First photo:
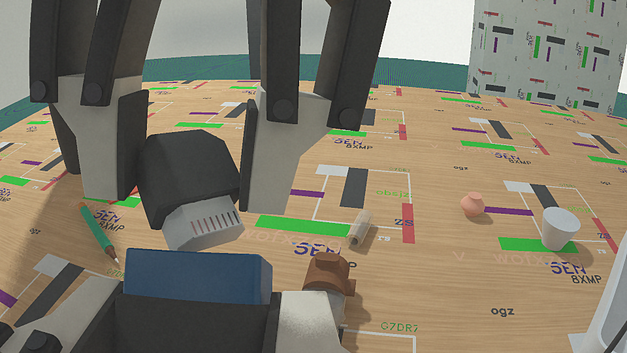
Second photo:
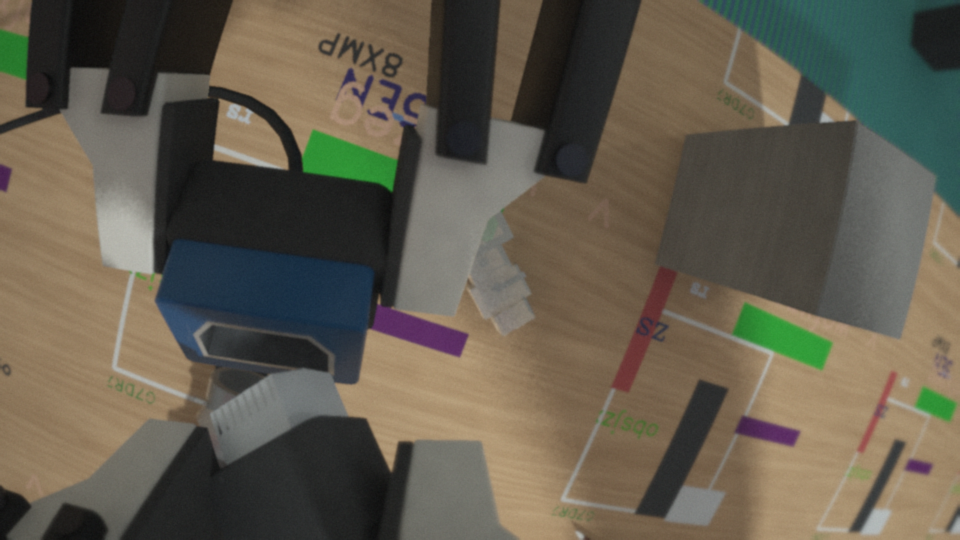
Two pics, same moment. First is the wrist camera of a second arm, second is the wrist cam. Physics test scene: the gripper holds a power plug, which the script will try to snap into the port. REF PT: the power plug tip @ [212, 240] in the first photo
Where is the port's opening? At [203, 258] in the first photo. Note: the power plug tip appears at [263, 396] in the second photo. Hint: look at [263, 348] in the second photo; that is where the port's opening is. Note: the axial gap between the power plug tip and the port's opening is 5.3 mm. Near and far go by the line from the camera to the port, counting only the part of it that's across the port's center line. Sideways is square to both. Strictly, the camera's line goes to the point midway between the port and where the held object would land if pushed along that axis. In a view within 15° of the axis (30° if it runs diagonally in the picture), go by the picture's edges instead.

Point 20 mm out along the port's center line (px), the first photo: [210, 175]
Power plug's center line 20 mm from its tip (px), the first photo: [184, 174]
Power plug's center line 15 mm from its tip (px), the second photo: [298, 486]
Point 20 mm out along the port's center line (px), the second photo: [242, 482]
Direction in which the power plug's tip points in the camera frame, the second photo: [-0.45, -0.81, 0.37]
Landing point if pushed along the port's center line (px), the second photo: [268, 365]
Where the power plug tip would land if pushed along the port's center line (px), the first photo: [211, 261]

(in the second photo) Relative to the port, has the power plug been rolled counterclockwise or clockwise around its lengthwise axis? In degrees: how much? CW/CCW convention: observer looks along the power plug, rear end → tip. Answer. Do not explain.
35.5 degrees counterclockwise

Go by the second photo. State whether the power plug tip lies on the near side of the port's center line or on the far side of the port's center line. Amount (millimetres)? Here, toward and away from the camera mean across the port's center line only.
6.5 mm to the far side

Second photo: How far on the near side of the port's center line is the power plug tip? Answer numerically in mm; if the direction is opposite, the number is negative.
-6.5

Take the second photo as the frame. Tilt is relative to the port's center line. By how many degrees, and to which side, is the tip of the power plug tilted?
27.6° to the left

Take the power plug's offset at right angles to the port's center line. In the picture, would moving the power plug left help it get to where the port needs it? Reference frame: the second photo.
Yes
